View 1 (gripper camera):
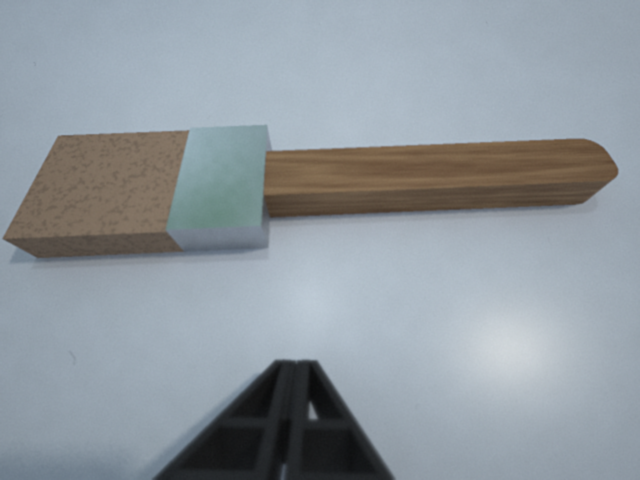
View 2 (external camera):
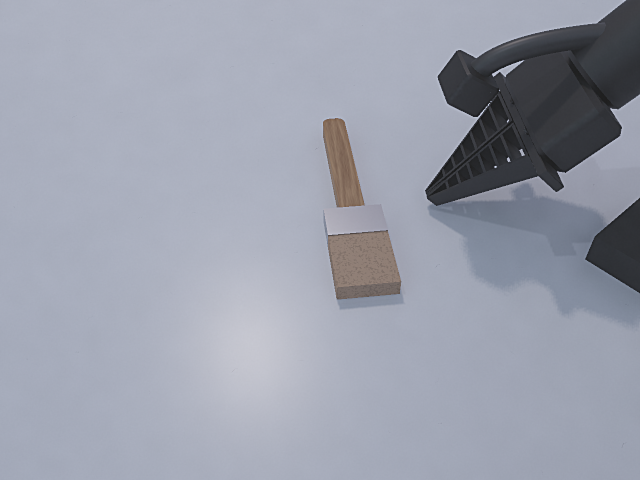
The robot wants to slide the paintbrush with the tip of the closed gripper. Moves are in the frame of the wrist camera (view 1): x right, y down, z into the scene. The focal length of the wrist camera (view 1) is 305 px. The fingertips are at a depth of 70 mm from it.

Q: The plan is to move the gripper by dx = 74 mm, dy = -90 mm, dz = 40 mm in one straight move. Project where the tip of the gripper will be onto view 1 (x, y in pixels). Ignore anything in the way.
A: [510, 79]

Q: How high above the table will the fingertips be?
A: 15 mm

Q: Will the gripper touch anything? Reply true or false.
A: true
